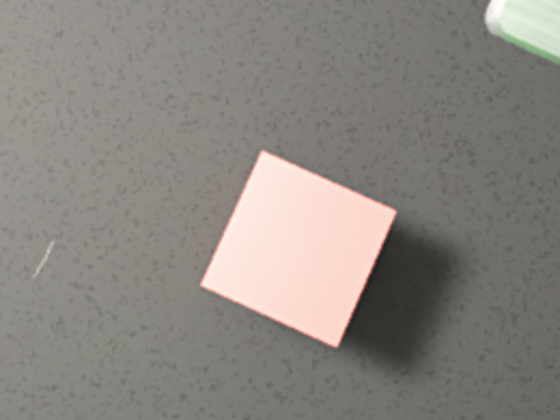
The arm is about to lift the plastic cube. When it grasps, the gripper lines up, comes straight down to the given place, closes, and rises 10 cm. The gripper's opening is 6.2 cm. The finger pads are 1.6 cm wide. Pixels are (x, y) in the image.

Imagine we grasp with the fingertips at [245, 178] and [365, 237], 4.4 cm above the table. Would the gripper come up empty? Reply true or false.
true
